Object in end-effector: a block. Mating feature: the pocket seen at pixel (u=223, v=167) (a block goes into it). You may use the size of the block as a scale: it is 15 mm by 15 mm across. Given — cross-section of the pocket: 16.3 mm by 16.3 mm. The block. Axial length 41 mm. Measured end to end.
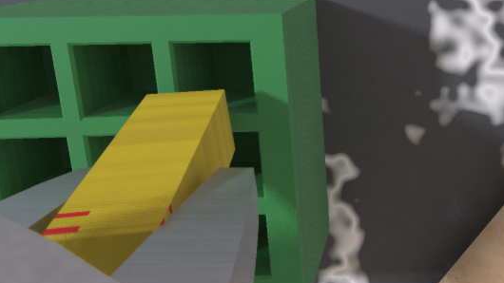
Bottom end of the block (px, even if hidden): (193, 120)
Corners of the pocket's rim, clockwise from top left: (183, 134), (257, 132), (263, 198), (191, 201)
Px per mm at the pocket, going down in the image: 4.1
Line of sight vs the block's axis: 34°
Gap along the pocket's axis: 5 mm
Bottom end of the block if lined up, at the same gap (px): (216, 175)
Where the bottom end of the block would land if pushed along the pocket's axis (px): (202, 113)
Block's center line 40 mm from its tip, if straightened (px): (72, 219)

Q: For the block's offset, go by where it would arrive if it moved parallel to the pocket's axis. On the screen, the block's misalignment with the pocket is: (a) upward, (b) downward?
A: (a) upward

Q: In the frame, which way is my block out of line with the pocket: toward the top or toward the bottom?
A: top

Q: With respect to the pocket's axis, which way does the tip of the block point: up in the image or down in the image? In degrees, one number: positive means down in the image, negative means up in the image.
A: -12

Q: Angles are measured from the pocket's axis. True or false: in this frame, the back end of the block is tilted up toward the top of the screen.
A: False

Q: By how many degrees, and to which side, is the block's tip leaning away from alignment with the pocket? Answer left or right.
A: 6 degrees, left

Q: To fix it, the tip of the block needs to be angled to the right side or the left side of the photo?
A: It needs to be angled to the right side.
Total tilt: 13°
